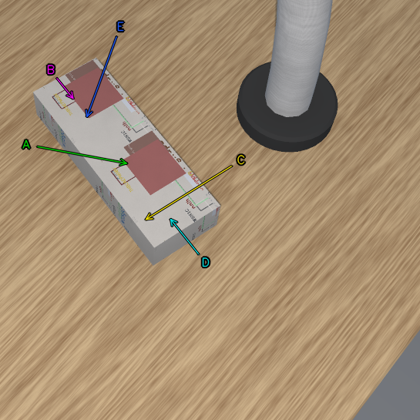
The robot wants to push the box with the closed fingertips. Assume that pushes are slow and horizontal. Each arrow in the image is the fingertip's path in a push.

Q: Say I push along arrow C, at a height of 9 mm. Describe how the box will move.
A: It slides, and turns clockwise by about 25° (seen from above).

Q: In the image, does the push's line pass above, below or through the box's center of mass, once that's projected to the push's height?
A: Below it

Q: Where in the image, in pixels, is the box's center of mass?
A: (123, 157)
